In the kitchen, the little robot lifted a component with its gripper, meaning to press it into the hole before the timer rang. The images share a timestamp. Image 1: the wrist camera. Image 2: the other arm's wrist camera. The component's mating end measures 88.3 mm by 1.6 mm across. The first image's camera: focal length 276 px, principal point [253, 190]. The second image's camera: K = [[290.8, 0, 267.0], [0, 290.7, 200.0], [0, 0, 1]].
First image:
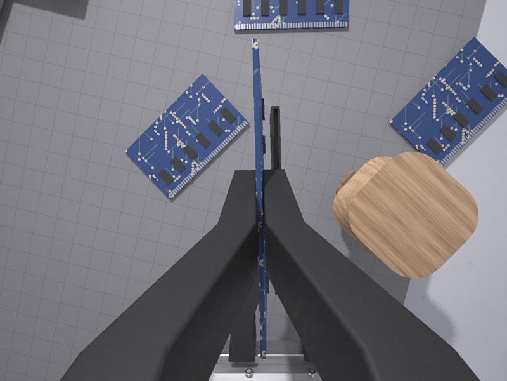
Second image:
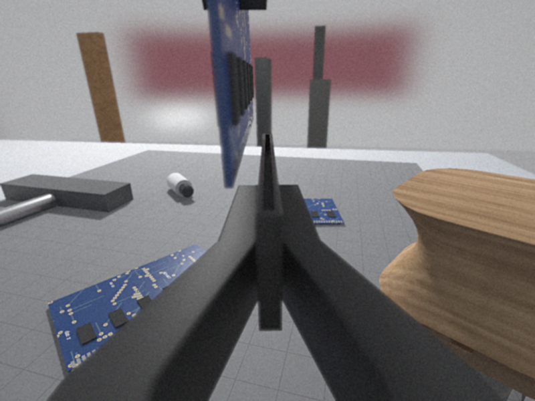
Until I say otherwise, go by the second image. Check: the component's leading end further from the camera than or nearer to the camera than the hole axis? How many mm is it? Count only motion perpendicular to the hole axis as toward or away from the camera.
5.2 mm further

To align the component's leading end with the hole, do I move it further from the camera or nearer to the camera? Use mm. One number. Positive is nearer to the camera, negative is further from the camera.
5.2

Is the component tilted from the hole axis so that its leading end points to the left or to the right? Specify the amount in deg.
1° right

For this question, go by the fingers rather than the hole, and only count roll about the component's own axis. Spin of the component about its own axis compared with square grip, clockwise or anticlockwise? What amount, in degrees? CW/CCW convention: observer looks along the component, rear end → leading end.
0°

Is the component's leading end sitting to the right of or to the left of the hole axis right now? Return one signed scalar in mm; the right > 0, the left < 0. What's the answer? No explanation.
-6.8

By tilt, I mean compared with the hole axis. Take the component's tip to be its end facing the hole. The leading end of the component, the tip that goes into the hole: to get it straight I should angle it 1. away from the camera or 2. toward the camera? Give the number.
2

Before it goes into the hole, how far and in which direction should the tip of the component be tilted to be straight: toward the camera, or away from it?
2° toward the camera
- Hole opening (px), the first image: [277, 201]
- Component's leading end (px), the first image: [262, 191]
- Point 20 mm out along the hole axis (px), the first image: [279, 204]
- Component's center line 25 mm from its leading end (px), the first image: [261, 195]
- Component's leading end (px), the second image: [245, 138]
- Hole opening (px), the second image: [267, 154]
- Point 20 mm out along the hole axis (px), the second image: [266, 83]
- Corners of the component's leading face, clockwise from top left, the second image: [250, 120], [253, 120], [234, 184], [225, 184]
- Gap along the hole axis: 4.0 mm
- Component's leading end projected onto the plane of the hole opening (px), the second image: [246, 151]
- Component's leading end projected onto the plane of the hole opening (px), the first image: [262, 191]
